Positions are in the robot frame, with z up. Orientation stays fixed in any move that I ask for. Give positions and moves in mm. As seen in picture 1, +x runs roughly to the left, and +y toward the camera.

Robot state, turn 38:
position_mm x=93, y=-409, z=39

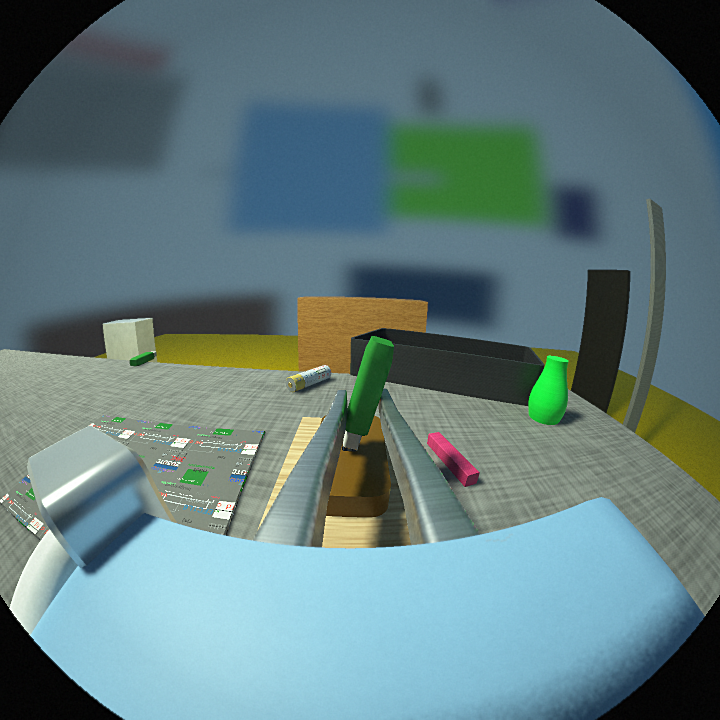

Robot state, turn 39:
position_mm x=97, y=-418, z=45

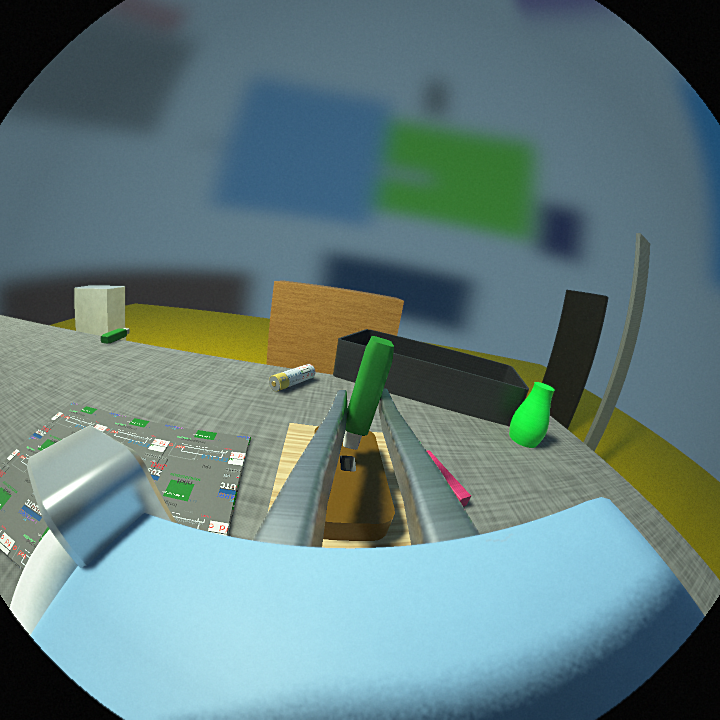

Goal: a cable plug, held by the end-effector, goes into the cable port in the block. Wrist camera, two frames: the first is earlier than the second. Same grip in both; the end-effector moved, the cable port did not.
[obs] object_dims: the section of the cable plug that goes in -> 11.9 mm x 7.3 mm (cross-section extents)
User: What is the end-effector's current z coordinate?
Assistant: 45 mm

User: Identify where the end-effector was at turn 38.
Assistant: x=93, y=-409, z=39
